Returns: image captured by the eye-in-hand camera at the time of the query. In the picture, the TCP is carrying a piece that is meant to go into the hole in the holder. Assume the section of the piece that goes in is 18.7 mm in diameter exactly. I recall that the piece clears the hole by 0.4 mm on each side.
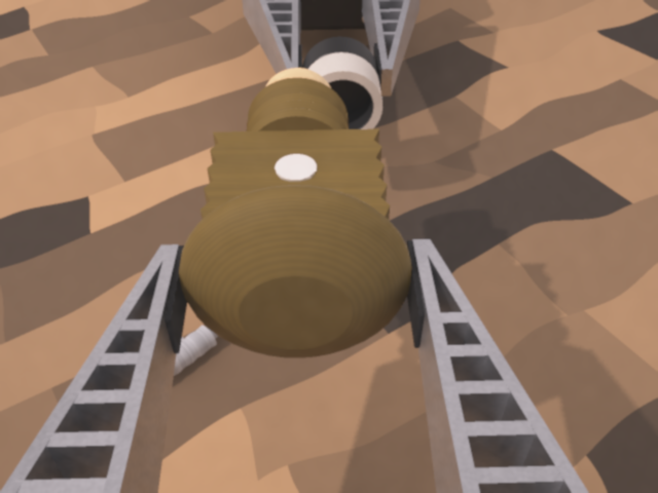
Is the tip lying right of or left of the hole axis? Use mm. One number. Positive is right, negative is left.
-13
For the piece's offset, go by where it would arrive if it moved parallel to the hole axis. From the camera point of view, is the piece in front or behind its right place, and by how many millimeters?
In front, 21 mm
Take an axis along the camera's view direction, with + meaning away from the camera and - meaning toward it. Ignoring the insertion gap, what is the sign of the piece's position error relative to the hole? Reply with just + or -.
-
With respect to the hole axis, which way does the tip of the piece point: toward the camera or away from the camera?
toward
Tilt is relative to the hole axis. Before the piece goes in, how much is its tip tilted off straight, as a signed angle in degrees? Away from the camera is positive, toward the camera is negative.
-2.5°
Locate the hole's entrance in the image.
(342, 108)
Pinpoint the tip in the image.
(298, 97)
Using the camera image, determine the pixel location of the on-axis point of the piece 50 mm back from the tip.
(296, 223)
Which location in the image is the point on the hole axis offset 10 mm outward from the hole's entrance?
(343, 124)
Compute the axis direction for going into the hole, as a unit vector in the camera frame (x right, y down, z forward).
[-0.03, -0.67, 0.74]
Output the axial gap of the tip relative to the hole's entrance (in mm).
29 mm
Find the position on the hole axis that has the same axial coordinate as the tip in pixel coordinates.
(346, 159)
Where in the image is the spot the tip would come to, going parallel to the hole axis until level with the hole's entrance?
(298, 48)
